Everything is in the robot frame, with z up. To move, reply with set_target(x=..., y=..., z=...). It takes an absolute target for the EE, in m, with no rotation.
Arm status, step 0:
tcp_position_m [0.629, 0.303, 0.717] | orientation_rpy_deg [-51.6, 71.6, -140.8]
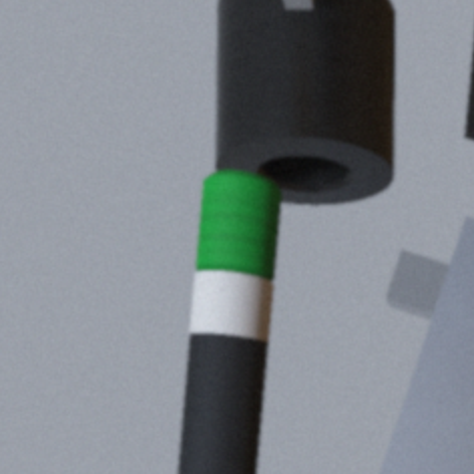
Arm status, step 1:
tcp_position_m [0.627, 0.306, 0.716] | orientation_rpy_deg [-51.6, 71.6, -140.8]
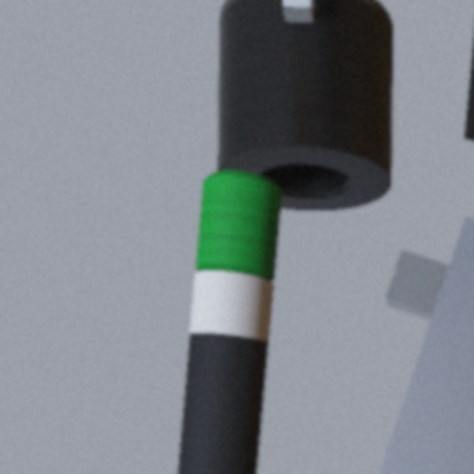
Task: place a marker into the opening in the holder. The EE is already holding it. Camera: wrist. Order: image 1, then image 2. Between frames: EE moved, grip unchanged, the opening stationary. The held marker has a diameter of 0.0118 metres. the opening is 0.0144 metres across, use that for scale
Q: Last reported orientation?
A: [-51.6, 71.6, -140.8]

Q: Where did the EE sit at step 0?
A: [0.629, 0.303, 0.717]
